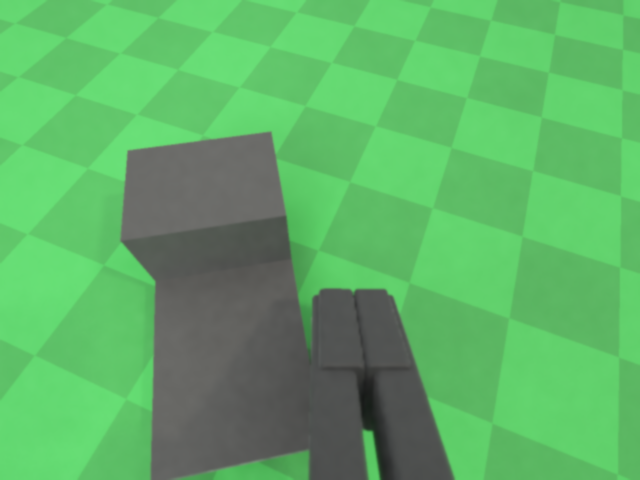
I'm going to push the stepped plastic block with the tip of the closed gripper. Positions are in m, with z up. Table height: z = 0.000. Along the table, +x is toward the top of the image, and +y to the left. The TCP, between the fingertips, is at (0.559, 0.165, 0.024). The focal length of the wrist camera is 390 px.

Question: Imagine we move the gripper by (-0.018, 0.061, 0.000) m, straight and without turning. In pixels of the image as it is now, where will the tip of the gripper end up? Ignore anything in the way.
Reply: (121, 382)

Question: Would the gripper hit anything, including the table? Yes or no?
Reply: No

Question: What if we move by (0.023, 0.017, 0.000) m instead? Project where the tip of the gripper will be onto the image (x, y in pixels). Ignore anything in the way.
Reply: (293, 245)
